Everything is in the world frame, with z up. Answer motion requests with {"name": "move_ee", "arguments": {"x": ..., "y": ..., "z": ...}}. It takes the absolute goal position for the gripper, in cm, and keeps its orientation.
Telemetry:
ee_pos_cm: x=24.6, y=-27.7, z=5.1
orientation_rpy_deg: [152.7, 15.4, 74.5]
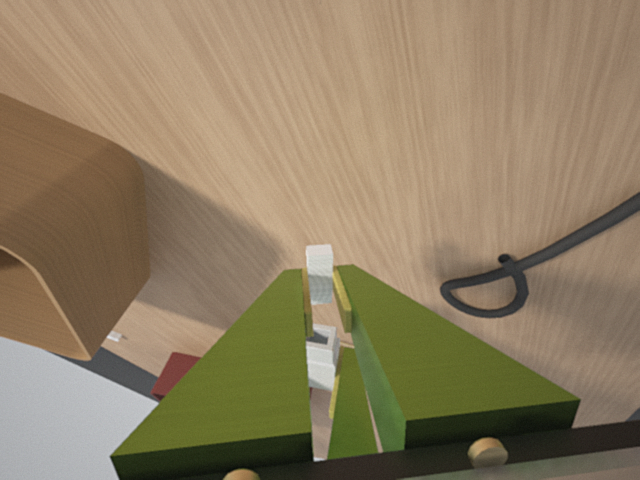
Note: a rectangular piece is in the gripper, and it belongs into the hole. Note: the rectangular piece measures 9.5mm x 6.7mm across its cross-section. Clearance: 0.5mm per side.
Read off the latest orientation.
[152.7, 15.4, 74.5]
